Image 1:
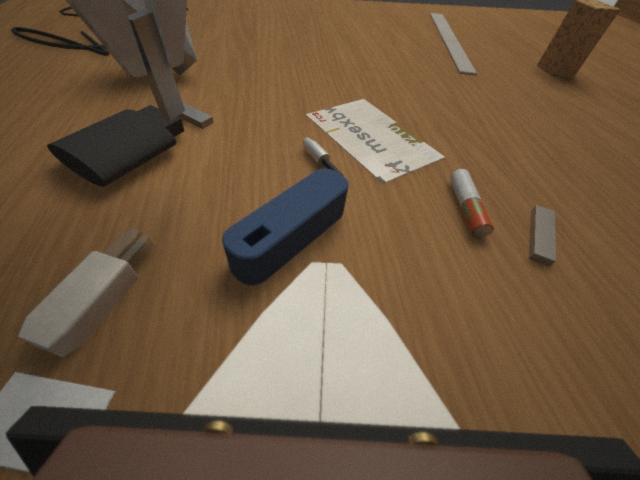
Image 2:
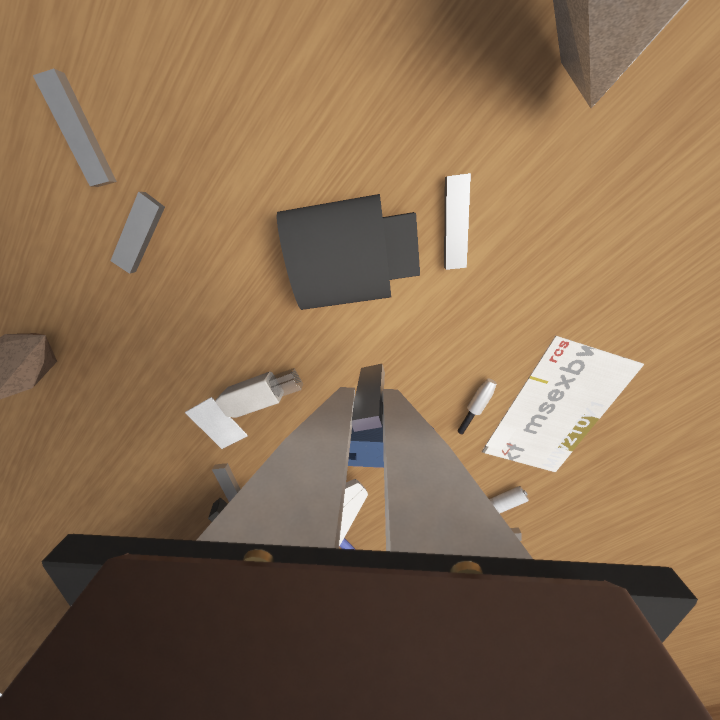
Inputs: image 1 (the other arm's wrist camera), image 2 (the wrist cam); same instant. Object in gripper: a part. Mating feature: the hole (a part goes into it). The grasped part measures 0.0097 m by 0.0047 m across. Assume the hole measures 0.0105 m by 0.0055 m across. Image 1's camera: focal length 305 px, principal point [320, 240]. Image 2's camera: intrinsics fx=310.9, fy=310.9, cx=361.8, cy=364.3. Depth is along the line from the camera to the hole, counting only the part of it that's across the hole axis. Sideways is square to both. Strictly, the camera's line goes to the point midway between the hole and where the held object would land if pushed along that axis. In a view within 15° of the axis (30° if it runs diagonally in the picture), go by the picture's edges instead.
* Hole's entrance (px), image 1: [256, 235]
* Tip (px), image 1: [174, 114]
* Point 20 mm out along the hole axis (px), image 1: [251, 198]
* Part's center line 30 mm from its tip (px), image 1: [147, 41]
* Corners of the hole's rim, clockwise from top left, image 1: [242, 238], [262, 224], [271, 231], [251, 246]
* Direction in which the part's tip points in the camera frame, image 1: [-0.04, 0.61, 0.79]
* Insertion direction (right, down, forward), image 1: [-0.07, 0.63, 0.77]
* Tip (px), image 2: [372, 370]
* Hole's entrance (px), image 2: [346, 456]
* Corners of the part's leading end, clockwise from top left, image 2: [360, 367], [382, 363], [384, 372], [363, 376]
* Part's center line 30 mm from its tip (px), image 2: [368, 409]
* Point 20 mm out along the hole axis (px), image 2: [343, 483]
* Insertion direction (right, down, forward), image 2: [0.04, -0.46, 0.89]
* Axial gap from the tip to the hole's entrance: 18.0 mm
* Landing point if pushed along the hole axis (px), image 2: [373, 353]
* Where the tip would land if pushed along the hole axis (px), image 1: [184, 148]

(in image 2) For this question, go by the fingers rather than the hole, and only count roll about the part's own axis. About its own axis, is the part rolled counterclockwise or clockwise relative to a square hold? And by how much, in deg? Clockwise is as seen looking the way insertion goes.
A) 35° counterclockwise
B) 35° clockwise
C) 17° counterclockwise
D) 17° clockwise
C

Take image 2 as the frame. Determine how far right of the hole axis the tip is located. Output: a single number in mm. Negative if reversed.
9.4

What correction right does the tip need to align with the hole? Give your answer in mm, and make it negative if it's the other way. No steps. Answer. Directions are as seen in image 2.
-9.4

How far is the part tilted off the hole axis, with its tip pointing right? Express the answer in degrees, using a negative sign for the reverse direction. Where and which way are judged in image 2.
3

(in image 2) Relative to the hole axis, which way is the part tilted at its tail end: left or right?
Left

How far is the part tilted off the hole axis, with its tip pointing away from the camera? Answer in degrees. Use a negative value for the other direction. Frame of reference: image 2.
0

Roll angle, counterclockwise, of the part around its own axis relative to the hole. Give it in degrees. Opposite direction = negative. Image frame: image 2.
17

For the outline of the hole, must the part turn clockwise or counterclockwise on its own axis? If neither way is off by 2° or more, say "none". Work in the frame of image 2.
Clockwise

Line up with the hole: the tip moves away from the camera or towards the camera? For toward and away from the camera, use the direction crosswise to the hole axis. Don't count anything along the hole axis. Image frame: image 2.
Away

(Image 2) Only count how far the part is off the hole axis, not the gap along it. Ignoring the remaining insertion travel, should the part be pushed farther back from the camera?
Yes.

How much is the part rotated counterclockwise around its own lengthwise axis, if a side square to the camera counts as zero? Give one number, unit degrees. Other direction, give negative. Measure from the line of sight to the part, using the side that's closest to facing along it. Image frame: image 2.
21
